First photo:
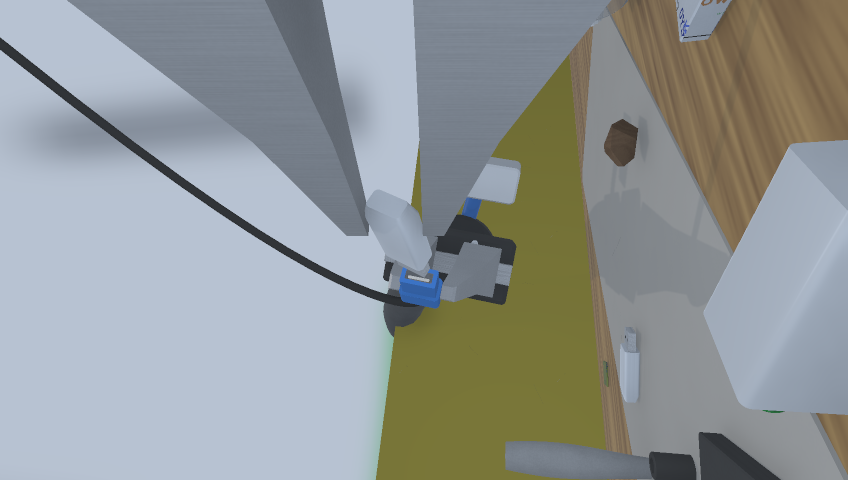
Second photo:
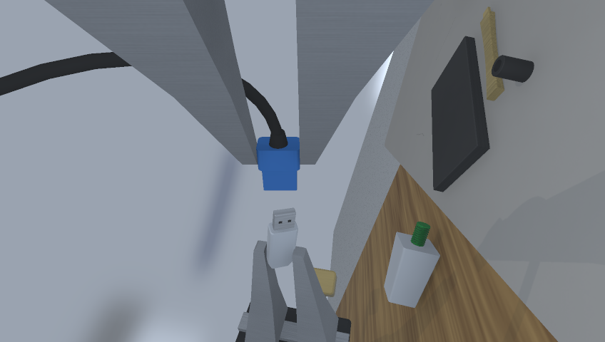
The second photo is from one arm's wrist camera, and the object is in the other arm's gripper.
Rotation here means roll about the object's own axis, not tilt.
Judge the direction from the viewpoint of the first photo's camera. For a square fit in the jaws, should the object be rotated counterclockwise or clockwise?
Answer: counterclockwise
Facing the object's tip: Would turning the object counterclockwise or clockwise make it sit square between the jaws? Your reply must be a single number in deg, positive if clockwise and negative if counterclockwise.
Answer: 30
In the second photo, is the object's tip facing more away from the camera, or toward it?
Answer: toward
